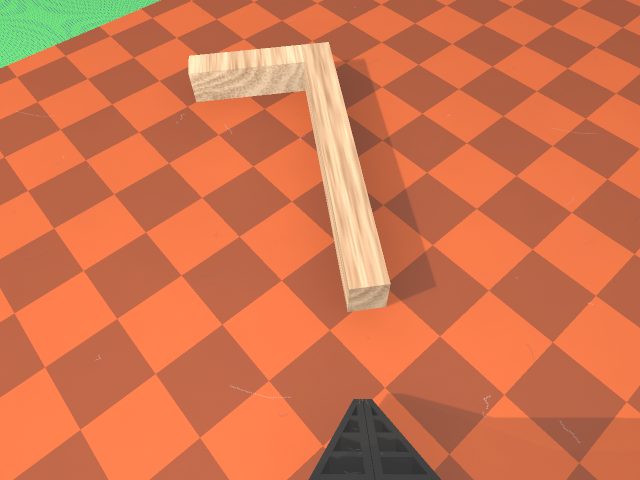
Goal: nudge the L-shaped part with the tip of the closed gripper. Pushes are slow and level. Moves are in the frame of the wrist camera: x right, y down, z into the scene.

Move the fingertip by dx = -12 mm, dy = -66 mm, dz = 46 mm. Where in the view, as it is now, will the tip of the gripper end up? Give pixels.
[326, 230]

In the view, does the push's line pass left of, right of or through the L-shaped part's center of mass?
Through it

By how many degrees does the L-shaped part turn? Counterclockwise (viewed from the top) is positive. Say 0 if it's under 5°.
0

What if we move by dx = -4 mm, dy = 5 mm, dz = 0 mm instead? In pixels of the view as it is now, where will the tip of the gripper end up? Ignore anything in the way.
[350, 422]

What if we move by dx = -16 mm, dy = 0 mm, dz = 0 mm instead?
[318, 408]

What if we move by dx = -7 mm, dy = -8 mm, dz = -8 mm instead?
[345, 393]
